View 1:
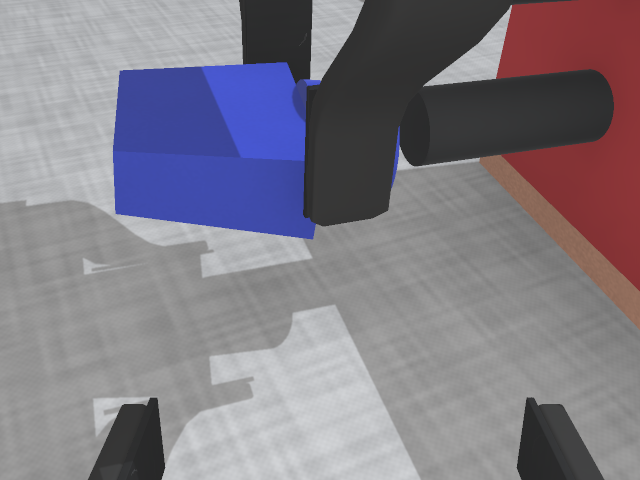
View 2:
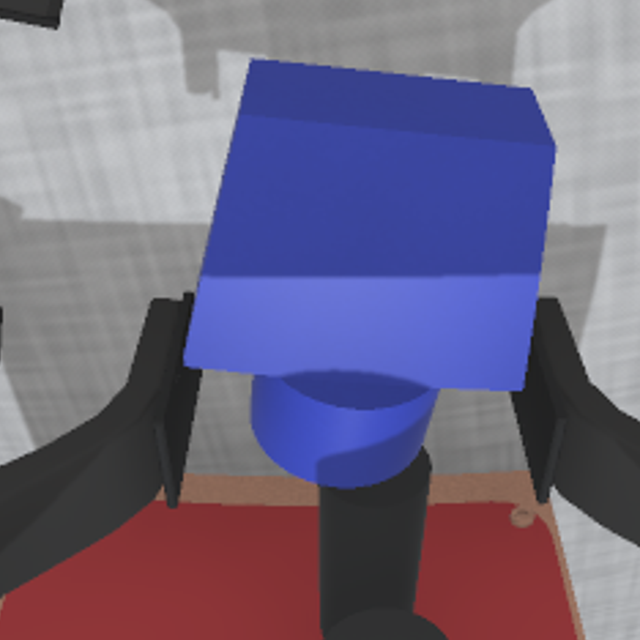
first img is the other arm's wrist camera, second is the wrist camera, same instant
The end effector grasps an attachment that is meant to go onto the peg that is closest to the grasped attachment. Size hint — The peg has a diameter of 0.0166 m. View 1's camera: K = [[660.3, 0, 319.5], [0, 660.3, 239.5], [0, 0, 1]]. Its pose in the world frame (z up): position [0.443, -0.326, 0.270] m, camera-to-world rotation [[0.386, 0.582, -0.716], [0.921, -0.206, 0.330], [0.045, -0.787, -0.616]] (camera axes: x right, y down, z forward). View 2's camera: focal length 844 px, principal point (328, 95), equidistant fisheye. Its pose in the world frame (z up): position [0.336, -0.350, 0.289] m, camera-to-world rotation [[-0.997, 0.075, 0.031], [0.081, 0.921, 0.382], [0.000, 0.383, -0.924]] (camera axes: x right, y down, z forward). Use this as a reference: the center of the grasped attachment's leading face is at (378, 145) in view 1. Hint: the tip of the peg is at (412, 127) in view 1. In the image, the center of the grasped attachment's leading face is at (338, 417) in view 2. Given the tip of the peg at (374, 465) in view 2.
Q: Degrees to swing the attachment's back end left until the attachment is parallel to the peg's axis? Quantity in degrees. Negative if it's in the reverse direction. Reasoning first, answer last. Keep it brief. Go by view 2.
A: Leading end at (338, 417)
50 mm back along its center line: (397, 104)
If it were straight, that would be at (340, 80)
The difference has a component of 56.7 px right
At about 9.42 px/mm, that's 56.7 / 9.42 = 6.0 mm
Its back end leans asin(6.0 / 50) = 7° that way, so its leading end points left
Answer: 7

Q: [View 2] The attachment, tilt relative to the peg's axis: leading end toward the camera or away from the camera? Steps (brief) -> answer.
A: If it were straight, the attachment would be seen about 46° from end-on
It's seen about 40° from end-on
Its back end leans 46 - 40 = 6° toward the camera, so its leading end points away from the camera
Answer: away
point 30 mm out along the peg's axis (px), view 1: (275, 144)
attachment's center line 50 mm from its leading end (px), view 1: (120, 137)
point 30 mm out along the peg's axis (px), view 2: (382, 304)
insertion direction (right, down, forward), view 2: [0.00, 0.92, 0.38]
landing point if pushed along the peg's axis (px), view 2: (337, 465)
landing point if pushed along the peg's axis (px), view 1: (423, 140)

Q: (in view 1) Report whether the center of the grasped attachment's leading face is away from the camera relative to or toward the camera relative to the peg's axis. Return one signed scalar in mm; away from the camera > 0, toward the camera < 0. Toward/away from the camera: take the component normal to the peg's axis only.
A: -4.6

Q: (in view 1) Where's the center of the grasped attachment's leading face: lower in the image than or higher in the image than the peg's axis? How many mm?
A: lower, 2.9 mm

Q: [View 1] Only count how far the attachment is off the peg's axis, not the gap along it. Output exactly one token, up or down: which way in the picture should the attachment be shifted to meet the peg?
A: up
